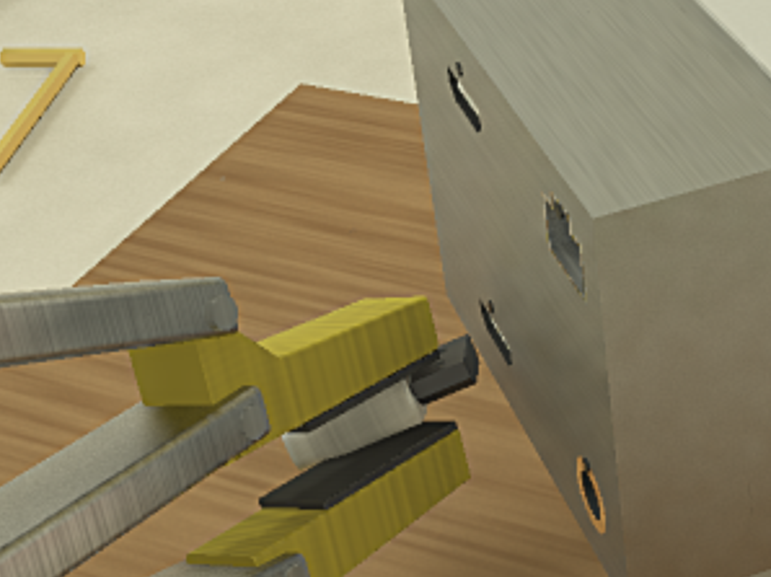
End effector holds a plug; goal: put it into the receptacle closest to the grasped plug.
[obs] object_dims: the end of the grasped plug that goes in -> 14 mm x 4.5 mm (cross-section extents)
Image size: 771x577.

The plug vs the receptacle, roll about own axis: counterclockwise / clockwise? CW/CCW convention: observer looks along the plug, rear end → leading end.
Counterclockwise
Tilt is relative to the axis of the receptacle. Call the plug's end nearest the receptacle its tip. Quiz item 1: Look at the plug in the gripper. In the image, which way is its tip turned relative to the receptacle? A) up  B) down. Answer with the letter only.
A
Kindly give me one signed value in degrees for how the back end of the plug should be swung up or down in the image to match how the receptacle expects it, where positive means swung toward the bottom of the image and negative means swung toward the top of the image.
-7°
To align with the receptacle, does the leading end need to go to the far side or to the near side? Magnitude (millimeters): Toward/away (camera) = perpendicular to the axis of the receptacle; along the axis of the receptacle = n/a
Near side, 4.5 mm
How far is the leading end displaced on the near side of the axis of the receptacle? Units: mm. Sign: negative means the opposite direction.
-4.5
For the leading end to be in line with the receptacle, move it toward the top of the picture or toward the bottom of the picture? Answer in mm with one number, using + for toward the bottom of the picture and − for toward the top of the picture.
-2.5
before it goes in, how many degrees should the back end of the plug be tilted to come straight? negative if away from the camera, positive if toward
+20°
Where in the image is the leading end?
(472, 359)
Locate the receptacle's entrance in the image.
(496, 335)
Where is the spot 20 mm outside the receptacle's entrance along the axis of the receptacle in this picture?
(365, 372)
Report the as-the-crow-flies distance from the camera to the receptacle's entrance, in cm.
29.6 cm
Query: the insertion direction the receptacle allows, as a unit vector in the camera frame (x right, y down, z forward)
[0.93, -0.26, 0.25]
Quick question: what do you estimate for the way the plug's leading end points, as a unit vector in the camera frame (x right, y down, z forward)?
[0.92, -0.39, -0.09]
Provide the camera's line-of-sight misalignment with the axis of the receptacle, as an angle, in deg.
79°
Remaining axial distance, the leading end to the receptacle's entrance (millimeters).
3.5 mm
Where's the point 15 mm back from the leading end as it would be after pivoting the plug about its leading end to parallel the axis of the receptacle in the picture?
(376, 388)
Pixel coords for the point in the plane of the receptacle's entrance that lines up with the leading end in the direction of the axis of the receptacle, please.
(495, 353)
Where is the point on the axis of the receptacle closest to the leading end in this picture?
(473, 341)
